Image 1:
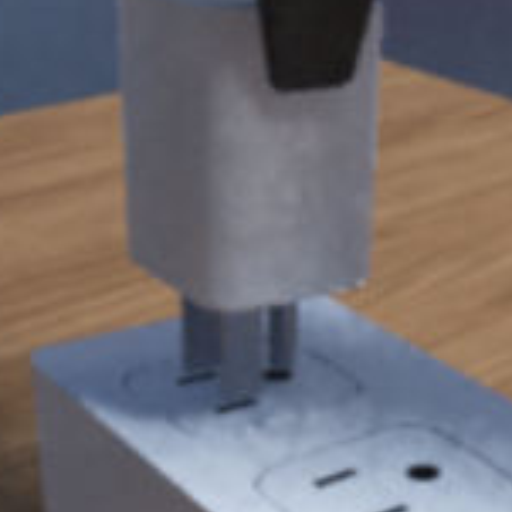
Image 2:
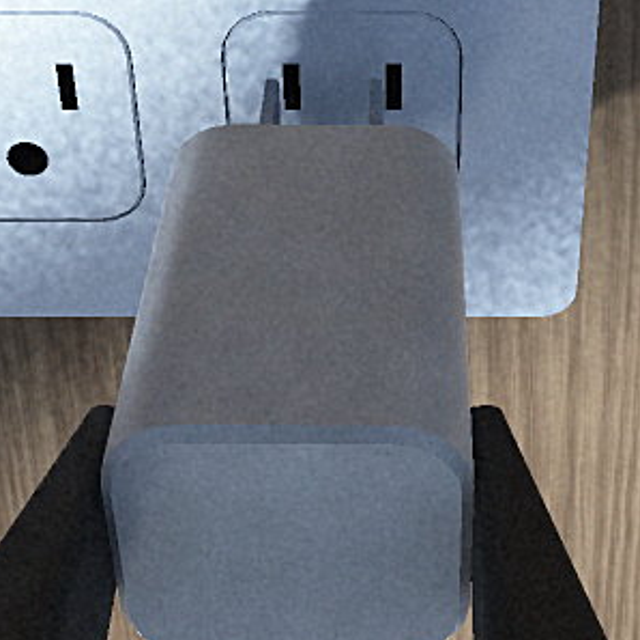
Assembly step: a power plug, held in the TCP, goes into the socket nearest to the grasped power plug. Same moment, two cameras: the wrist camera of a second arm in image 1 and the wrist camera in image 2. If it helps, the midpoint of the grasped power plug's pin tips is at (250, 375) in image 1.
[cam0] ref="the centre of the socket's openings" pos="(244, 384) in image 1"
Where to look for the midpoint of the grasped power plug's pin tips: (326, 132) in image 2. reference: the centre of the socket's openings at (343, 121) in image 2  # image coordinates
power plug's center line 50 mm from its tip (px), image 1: (251, 74)
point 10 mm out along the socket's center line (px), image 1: (243, 329)
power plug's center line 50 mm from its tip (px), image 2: (300, 438)
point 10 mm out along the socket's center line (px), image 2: (340, 167)
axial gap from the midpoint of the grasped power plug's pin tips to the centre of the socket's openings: 0.0025 m
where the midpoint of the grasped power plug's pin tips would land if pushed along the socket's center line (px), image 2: (327, 120)
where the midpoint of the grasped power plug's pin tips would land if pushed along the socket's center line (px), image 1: (251, 388)
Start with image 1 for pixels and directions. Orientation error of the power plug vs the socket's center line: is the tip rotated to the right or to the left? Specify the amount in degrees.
left, 1 deg
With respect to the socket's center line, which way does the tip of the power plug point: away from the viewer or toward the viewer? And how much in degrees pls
0 deg
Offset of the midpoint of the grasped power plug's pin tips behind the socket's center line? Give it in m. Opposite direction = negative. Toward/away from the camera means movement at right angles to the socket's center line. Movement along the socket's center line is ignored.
-0.0018
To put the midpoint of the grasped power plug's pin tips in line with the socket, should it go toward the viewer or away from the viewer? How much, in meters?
away, 0.0018 m
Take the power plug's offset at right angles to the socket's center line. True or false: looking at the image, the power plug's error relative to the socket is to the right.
True
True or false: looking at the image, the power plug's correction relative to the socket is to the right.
False
